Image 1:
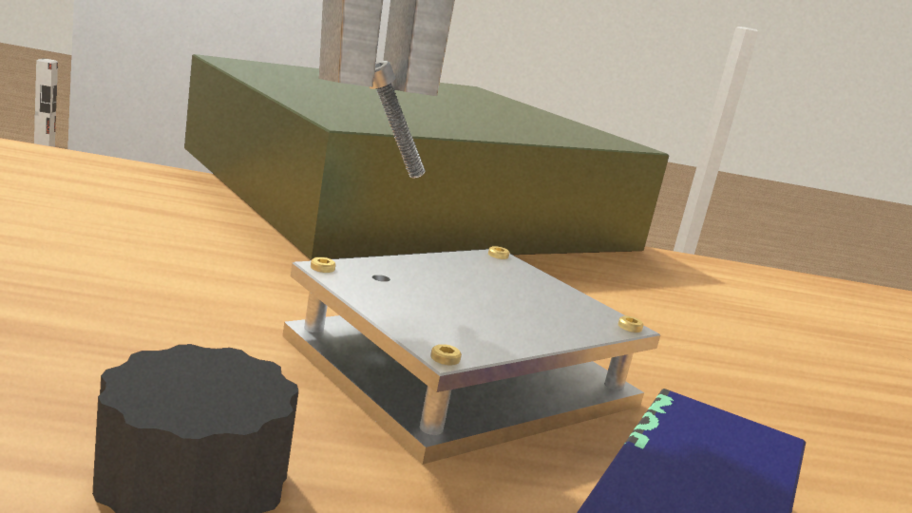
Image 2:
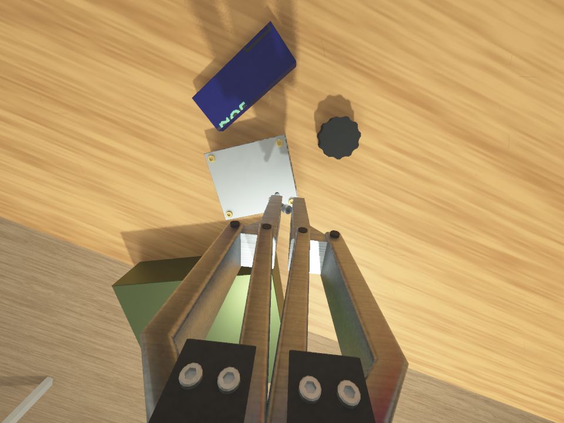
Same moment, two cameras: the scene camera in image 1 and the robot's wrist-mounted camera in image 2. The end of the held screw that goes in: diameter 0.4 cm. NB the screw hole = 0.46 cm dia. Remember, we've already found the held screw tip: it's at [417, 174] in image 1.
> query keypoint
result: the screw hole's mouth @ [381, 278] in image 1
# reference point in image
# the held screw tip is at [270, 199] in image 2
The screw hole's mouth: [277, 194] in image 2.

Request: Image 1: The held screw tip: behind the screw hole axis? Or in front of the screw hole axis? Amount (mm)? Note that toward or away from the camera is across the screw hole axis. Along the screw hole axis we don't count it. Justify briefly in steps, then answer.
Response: Image 1: tip at [417, 174], screw hole at [381, 278]
Image 2: tip at [270, 199], screw hole at [277, 194]
Let g be the gap along the axis, d the offset away from image 1's camera, and s the offset to the right in image 1
s ≈ 4.4 mm
In image 1 it looks 25.5 mm out along the axis: 0.94 g + 0.34 d = 25.5
In image 2 it looks 4.6 mm out along the axis: 0.27 g + 0.95 d - 0.16 s = 4.6
Solving: g = 28.0 mm, d = -2.4 mm
Final answer: 2.4 mm in front
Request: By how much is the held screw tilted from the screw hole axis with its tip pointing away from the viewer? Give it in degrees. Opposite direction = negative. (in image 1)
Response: 13
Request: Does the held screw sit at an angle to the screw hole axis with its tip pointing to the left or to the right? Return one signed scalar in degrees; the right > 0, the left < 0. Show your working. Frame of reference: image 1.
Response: Tip at [417, 174]
20 mm back along its center line: [387, 96]
If it were straight, that would be at [432, 89]
The difference has a component of 42.4 px to the left
At about 4.45 px/mm, that's 42.4 / 4.45 = 9.5 mm
Its tail end leans asin(9.5 / 20) = 28° that way, so its tip points to the right
Final answer: 28
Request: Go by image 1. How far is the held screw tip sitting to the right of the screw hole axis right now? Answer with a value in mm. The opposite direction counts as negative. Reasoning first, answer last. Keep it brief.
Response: Tip at [417, 174], screw hole at [381, 278]
Gap along the axis ≈ 28.1 mm
Pushed straight in, it lands at [398, 284]
Its miss has a component of 17.9 px to the right
Scale that way ≈ 4.07 px/mm
Offset = 17.9 / 4.07 = 4.4 mm
Final answer: 4.4
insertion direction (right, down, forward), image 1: [-0.18, 0.94, 0.30]
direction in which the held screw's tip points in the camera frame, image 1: [0.31, 0.82, 0.49]
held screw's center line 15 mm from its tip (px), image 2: [279, 204]
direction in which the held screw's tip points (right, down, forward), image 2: [-0.47, -0.32, 0.82]
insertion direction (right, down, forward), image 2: [0.05, -0.34, 0.94]
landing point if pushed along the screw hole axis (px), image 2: [273, 190]
